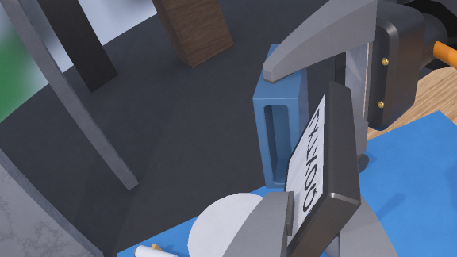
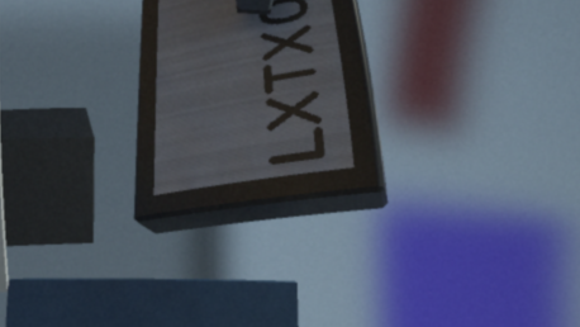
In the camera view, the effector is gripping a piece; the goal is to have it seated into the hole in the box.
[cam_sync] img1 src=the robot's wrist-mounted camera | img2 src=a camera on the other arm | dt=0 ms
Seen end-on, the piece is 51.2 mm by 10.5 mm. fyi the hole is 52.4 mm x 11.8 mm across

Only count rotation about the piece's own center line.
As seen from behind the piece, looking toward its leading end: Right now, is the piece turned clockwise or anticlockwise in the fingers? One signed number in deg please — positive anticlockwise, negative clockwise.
-25
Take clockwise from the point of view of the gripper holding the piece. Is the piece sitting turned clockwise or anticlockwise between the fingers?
clockwise
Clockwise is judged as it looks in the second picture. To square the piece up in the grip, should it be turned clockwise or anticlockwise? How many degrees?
25° clockwise
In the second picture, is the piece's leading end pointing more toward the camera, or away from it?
toward
